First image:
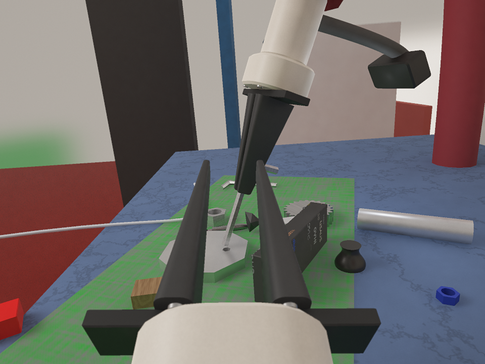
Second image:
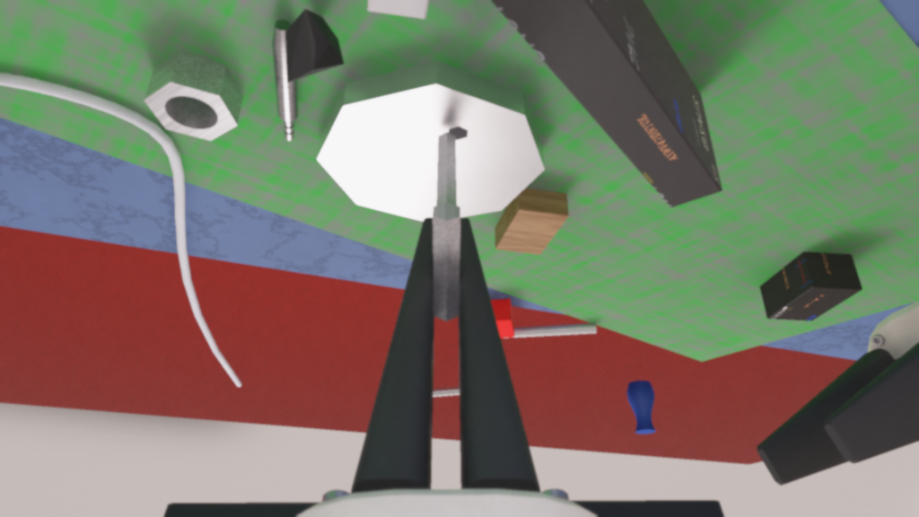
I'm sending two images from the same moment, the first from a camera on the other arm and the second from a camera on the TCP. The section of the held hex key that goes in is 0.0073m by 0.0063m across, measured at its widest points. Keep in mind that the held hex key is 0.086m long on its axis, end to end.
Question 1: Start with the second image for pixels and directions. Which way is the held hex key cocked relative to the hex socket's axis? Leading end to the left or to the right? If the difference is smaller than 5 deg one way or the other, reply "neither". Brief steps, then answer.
Leading end at (446, 140)
50 mm back along its center line: (446, 225)
If it were straight, that would be at (444, 265)
The difference has a component of 1.9 px to the right
At about 3.24 px/mm, that's 1.9 / 3.24 = 0.6 mm
Its back end leans asin(0.6 / 50) = 1° that way, so its leading end points to the left
Answer: neither
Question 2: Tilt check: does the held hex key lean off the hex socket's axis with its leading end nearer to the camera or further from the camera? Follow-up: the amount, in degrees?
22 deg further
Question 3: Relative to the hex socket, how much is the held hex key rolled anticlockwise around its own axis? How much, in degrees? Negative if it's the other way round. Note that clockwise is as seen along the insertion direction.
3
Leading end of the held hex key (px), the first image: (225, 244)
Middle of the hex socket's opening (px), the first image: (226, 249)
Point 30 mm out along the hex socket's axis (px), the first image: (223, 220)
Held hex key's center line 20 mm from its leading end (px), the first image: (230, 225)
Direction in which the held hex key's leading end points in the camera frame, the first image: [-0.29, 0.94, 0.17]
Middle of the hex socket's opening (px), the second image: (458, 133)
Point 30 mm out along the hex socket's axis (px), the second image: (457, 204)
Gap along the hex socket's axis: 3.2 mm
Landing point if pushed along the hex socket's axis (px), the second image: (446, 132)
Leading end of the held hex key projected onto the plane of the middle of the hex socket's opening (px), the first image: (225, 247)
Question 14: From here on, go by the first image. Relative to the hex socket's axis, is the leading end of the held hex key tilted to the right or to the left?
Left
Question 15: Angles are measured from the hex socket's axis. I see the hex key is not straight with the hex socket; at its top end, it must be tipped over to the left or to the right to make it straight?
It must be tipped to the left.
